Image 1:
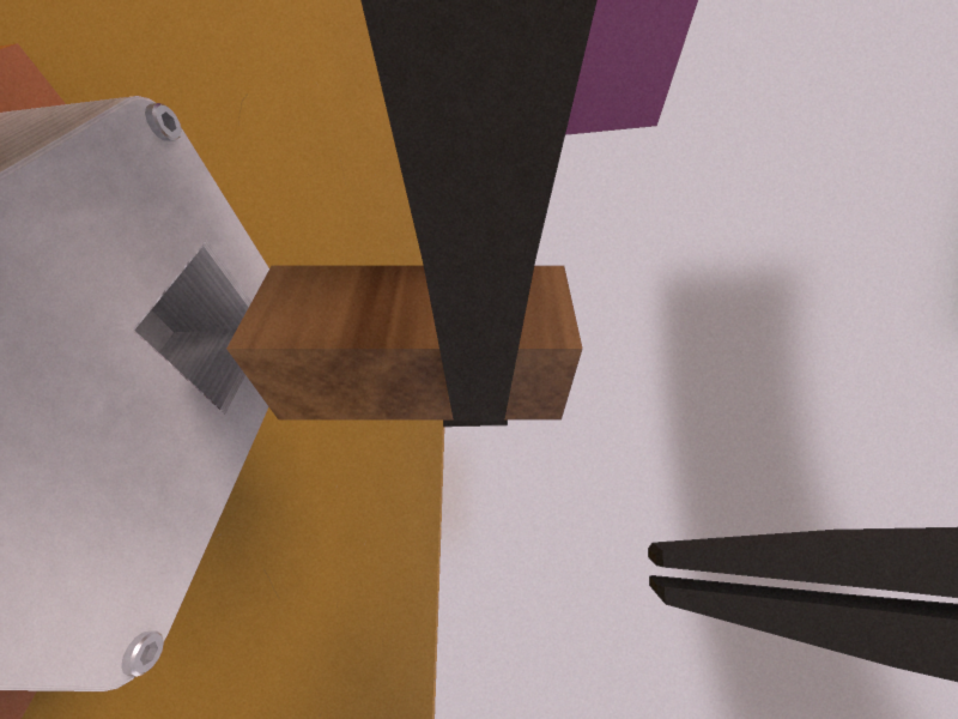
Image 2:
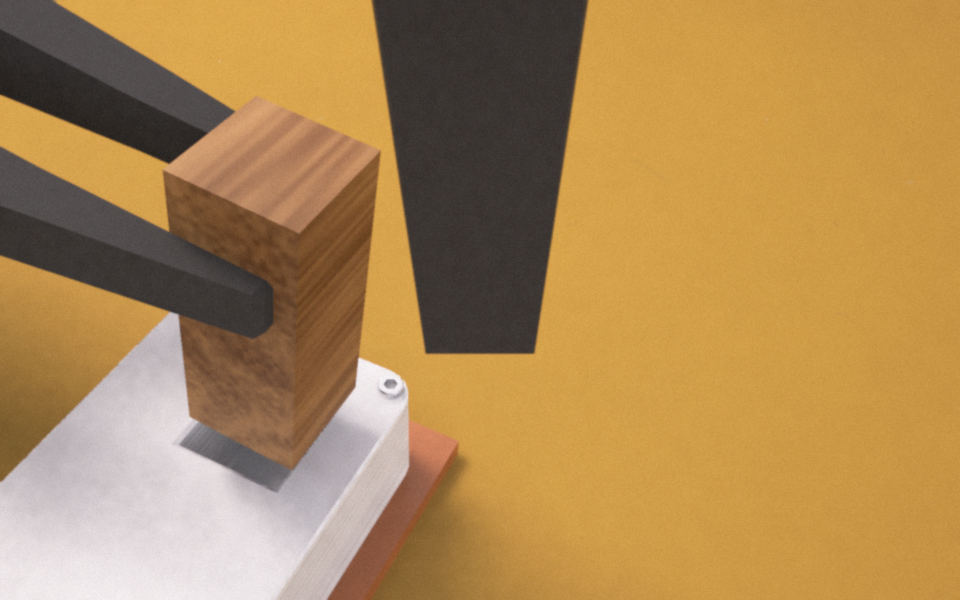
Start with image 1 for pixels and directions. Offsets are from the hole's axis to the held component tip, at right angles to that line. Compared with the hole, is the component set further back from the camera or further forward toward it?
Further back
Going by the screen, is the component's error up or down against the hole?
The error is down on the screen.
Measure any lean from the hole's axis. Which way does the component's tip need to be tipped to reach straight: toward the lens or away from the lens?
Away from the lens, by 6°.
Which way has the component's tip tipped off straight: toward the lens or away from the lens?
Toward the lens, by 6°.
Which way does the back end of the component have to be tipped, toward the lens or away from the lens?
Toward the lens
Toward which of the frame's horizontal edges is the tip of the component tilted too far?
Toward the top edge
